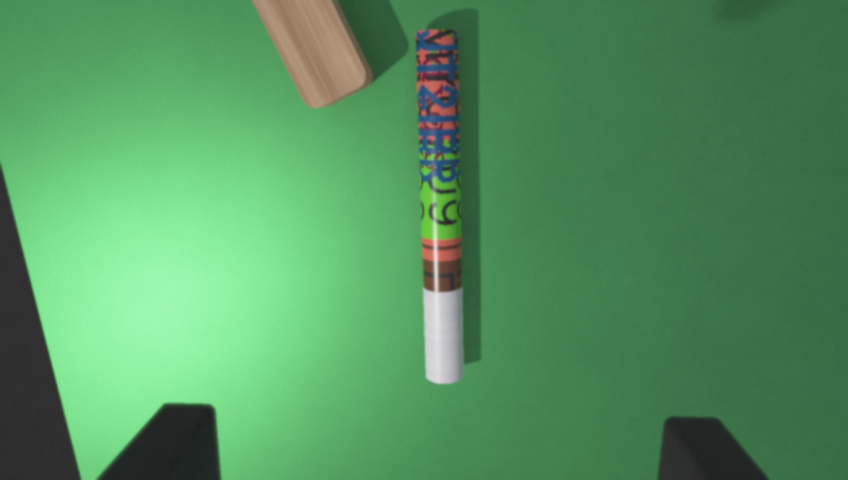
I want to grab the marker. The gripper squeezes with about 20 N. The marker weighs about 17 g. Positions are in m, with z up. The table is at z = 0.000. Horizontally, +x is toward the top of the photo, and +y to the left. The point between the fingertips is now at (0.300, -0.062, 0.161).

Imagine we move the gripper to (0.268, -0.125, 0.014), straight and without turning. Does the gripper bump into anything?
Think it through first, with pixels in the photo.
Path of the gripper's tip: (436, 459) to (595, 316)
Height above the table: 0.161 m to 0.014 m
Nothing is in the way.
Answer: No.

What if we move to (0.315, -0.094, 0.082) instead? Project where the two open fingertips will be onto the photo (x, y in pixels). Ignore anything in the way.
(427, 244) and (678, 249)

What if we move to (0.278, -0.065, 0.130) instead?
(292, 458) and (612, 467)

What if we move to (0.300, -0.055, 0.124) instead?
(248, 354) and (565, 362)

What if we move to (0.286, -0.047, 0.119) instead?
(224, 399) and (522, 407)

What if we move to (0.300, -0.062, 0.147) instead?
(247, 409) and (630, 419)
